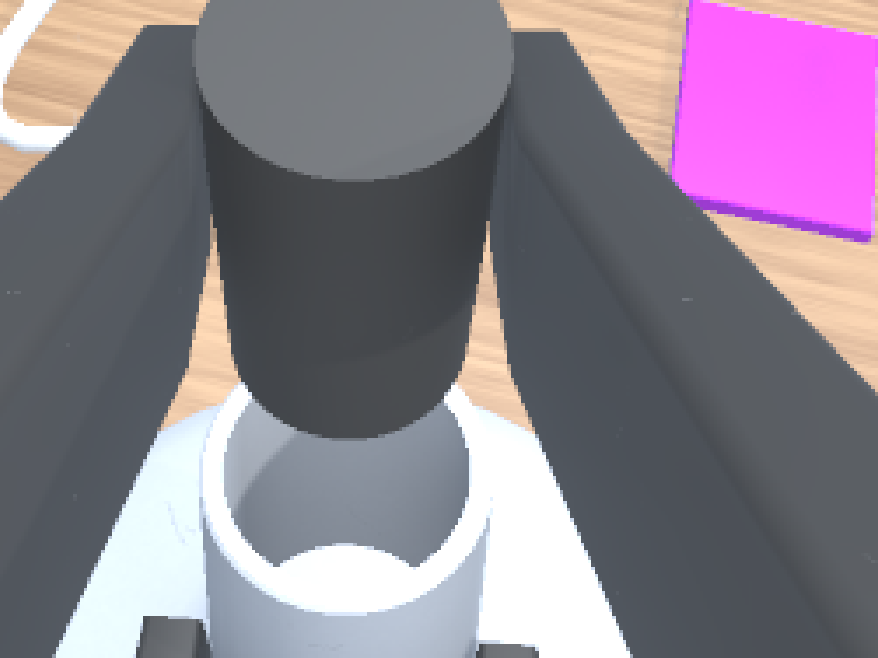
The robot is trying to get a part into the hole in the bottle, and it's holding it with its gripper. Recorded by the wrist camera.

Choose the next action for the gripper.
It's lined up and straight, so slide it straight in.
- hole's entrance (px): (346, 468)
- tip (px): (349, 329)
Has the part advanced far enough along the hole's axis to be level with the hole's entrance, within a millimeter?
no
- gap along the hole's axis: 21.6 mm
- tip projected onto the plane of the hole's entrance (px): (346, 469)
